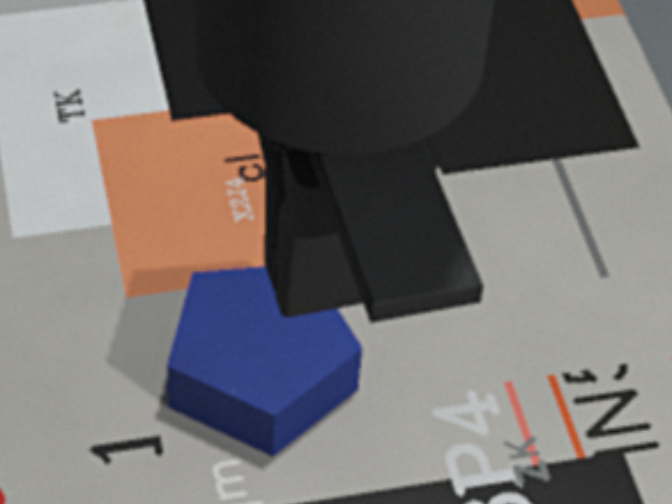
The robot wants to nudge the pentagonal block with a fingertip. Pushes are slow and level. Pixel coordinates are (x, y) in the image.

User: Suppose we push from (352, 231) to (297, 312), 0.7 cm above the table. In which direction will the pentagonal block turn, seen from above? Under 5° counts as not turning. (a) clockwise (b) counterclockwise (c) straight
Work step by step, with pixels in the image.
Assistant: In the image, it goes mostly down.
The center of mass is at (260, 352). Projected to the push's height, it's at (260, 361).
The push's line passes through the center of mass.
Pushing down, through the center of mass, slides it with almost no turn.
Answer: c
